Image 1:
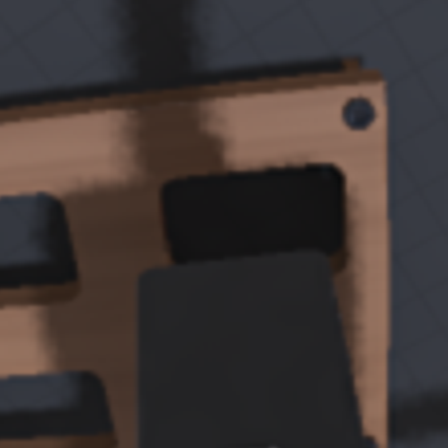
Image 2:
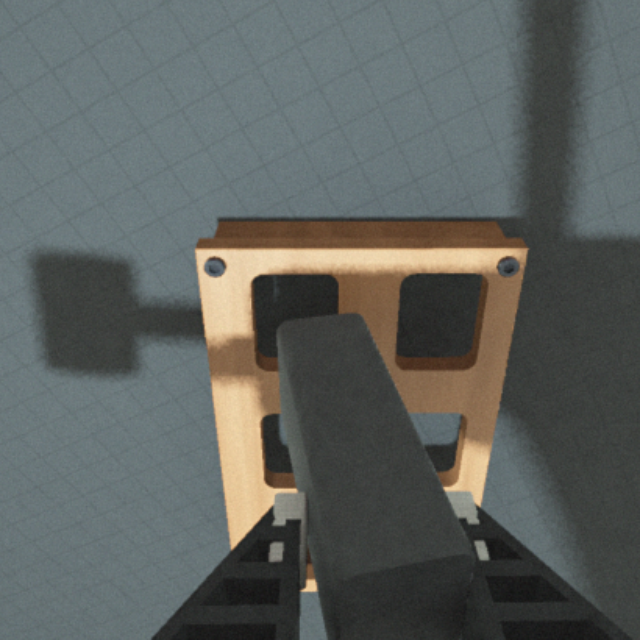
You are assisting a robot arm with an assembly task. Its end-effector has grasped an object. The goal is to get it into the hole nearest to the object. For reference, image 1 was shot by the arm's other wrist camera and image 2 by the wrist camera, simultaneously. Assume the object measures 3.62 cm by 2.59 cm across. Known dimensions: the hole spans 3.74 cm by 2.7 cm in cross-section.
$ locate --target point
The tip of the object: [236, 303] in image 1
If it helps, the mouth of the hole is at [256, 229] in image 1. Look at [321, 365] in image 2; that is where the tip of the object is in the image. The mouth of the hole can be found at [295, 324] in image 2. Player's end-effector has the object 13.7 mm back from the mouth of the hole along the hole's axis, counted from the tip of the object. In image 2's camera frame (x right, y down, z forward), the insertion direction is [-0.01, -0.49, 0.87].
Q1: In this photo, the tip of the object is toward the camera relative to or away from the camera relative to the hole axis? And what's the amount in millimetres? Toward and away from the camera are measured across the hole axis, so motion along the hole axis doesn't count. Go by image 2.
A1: away, 5 mm
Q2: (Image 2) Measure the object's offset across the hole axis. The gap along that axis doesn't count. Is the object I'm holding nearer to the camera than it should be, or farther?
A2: It's farther than it should be.
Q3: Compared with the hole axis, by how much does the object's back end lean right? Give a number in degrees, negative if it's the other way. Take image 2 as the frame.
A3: 11.4
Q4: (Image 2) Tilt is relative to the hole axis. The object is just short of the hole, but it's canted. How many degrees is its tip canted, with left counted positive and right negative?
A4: +11.4°
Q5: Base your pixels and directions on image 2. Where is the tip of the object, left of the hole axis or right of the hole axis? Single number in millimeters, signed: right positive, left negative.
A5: 8
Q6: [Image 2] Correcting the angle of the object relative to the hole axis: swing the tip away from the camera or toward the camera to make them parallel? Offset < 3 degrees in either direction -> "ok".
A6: ok
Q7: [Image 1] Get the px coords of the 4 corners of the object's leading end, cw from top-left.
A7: [137, 269], [325, 248], [326, 334], [156, 353]
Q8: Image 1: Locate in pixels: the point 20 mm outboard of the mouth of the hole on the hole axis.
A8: [263, 285]
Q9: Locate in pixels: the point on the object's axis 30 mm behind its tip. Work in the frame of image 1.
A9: [249, 430]
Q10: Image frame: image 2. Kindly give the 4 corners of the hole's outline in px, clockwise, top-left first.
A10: [249, 273], [339, 273], [338, 371], [256, 371]
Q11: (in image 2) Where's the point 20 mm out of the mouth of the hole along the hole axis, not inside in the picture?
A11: [292, 365]
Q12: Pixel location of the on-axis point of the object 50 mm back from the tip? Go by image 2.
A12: [363, 498]
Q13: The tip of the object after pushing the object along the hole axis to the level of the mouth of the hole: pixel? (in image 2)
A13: [321, 338]
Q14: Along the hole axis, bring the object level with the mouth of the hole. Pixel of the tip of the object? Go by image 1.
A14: [233, 265]
